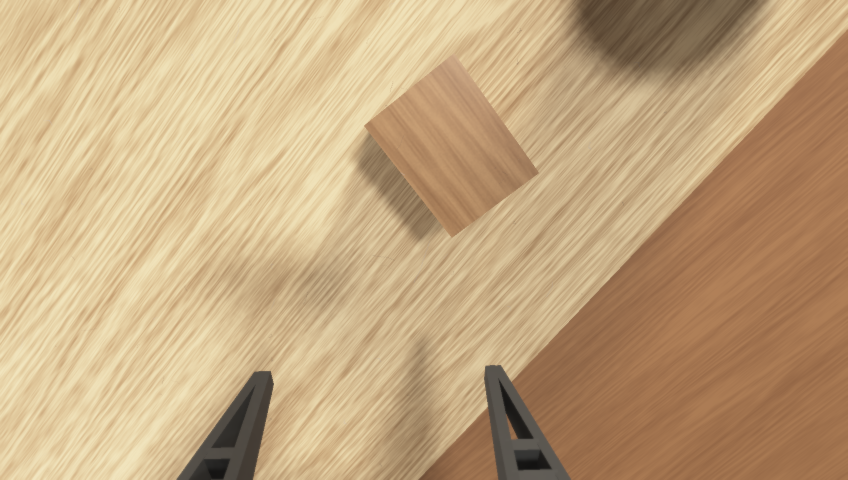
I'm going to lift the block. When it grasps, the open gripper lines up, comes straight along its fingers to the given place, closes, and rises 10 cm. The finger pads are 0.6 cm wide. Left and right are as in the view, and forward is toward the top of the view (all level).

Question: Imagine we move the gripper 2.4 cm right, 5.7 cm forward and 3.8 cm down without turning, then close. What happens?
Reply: It's held firmly, and lifts cleanly.

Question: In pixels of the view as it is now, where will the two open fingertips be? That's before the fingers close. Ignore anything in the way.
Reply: (359, 164) and (542, 161)

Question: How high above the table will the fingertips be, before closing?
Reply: 4.0 cm
